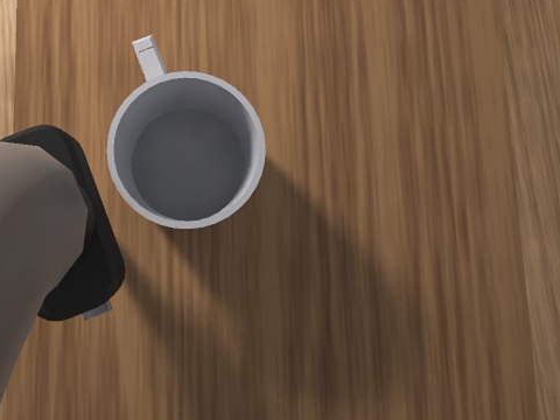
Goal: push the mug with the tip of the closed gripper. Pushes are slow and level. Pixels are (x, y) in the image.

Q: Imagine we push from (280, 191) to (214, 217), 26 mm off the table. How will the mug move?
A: It slides, and turns clockwise by about 30° (seen from above).

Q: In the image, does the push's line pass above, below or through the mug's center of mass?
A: Below it

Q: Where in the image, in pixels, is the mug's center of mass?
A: (183, 149)

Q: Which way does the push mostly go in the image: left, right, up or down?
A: left
